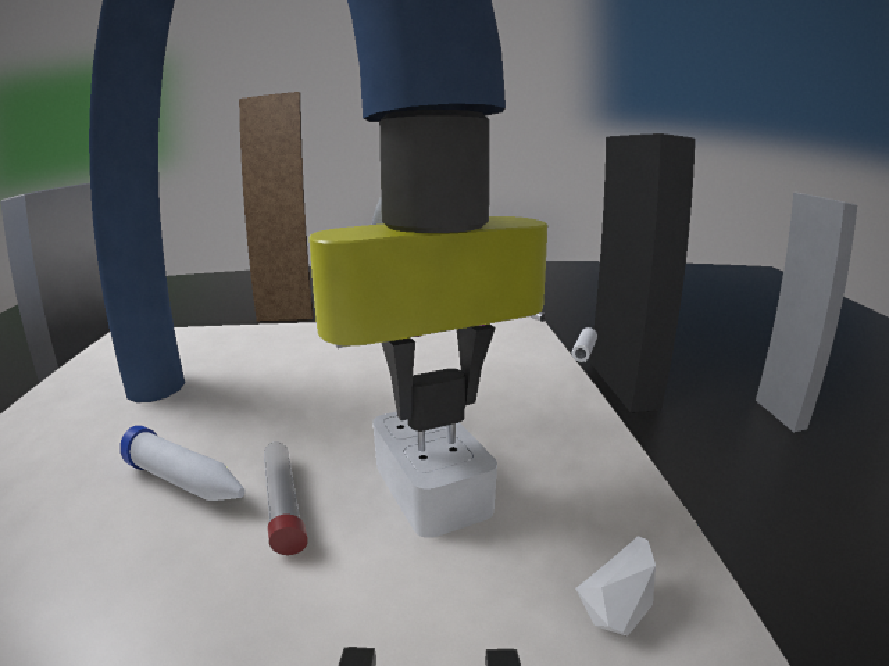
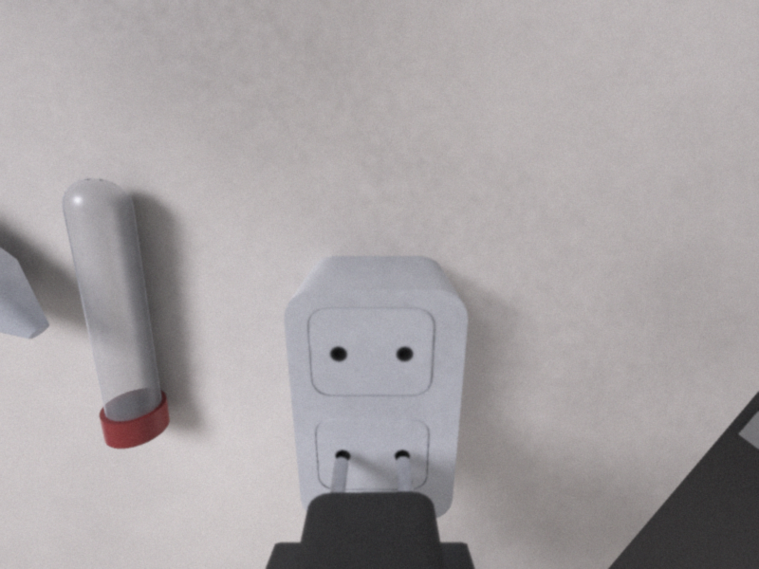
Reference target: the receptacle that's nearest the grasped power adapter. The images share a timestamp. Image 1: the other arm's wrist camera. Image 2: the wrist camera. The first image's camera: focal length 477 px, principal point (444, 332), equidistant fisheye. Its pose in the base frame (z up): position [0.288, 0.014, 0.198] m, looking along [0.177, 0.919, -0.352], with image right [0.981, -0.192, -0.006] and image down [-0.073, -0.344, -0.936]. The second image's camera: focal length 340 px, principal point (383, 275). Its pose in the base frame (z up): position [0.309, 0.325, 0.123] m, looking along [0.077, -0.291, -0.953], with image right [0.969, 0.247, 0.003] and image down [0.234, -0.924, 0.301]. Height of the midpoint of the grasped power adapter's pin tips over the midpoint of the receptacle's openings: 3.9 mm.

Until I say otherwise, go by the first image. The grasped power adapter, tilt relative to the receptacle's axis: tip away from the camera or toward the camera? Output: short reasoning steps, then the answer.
If it were straight, the grasped power adapter would be seen about 56° from end-on
It's seen about 58° from end-on
Its back end leans 58 - 56 = 2° away from the camera, so its tip points toward the camera
Final answer: toward
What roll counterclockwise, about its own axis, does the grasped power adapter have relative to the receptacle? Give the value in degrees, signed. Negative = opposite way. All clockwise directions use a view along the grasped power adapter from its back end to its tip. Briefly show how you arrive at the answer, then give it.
Across its tip, its midline runs from (418, 451) to (455, 441)
Matched to the receptacle, that would run from (418, 451) to (455, 441)
So it's rolled about 0°
Final answer: 0
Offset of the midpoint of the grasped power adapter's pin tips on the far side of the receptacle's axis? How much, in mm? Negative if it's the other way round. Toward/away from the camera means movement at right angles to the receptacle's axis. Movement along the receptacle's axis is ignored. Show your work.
The first image: tip at (437, 446), receptacle at (438, 453)
The second image: tip at (372, 461), receptacle at (372, 455)
Let g be the gap along the axis, d the offset away from the first image's camera, and s the offset to the right in the first image
s ≈ -0.7 mm
In the first image it looks 4.1 mm out along the axis: 0.82 g + 0.57 d = 4.1
In the second image it looks 1.6 mm out along the axis: 0.71 g - 0.65 d + 0.26 s = 1.6
Solving: g = 3.9 mm, d = 1.5 mm
Final answer: +1.5
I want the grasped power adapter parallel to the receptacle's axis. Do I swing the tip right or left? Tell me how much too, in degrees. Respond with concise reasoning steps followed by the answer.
Tip at (437, 446)
30 mm back along its center line: (436, 400)
If it were straight, that would be at (436, 401)
The difference has a component of 0.2 px left
At about 1.82 px/mm, that's 0.2 / 1.82 = 0.1 mm
Its back end leans asin(0.1 / 30) = 0° that way
Final answer: 0°
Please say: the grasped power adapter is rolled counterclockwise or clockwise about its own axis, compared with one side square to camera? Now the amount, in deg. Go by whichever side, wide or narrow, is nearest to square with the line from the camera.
24° counterclockwise
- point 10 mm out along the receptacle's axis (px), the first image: (438, 439)
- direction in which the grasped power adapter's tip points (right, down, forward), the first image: [0.01, 0.95, 0.32]
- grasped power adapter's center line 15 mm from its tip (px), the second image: (371, 506)
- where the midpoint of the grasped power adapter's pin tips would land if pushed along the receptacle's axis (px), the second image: (372, 451)
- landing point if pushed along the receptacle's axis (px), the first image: (437, 451)
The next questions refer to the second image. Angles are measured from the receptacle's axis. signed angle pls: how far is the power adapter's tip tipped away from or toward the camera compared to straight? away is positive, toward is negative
+2°
